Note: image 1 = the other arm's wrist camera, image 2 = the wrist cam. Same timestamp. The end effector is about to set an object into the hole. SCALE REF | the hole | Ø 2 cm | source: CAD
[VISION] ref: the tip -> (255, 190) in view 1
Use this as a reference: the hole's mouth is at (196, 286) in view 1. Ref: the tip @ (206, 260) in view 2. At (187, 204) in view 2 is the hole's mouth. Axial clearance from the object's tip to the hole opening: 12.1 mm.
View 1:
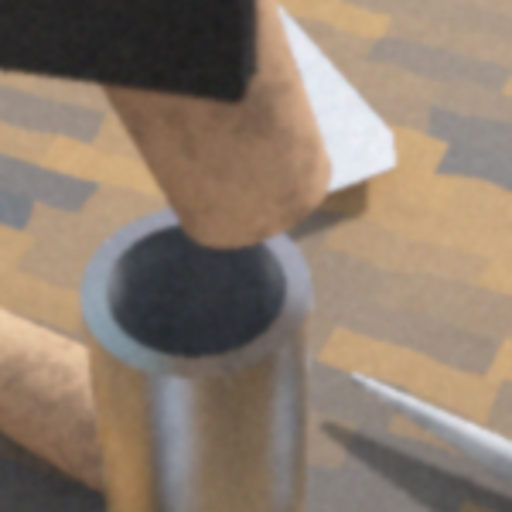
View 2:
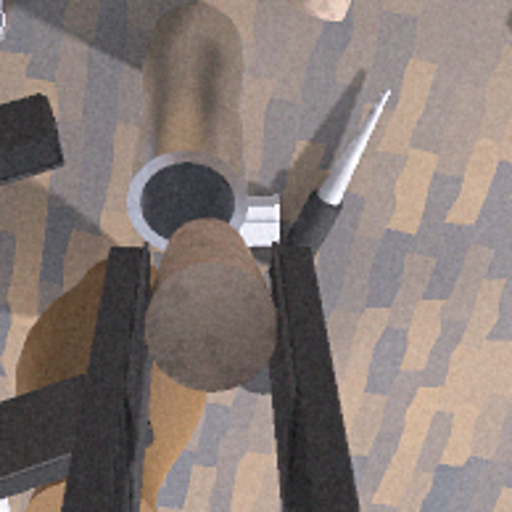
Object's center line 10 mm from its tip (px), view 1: (222, 118)
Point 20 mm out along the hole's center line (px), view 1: (190, 154)
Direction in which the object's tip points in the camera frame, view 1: [0.33, 0.77, 0.54]
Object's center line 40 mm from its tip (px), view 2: (211, 327)
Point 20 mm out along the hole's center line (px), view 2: (185, 259)
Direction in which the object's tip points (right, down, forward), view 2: [-0.02, -0.11, 0.99]
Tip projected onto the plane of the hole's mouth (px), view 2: (207, 227)
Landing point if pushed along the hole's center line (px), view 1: (256, 268)
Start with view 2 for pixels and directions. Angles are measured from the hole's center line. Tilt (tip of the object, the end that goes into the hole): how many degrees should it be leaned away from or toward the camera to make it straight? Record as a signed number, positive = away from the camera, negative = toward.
-20°
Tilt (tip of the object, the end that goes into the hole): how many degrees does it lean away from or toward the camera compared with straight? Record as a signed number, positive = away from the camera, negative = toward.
20°
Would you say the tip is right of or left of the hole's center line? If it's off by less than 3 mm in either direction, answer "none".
Right
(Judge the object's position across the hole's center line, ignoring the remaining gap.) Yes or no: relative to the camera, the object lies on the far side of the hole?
Yes
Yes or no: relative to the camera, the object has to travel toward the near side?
Yes
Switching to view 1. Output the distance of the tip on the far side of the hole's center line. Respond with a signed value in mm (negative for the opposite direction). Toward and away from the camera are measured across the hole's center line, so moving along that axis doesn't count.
2.5
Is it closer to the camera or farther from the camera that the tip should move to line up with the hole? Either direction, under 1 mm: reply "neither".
Closer
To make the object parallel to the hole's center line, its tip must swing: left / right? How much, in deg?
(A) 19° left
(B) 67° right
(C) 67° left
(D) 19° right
A
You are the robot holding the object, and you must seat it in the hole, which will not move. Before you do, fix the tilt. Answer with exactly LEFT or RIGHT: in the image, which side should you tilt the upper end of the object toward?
RIGHT
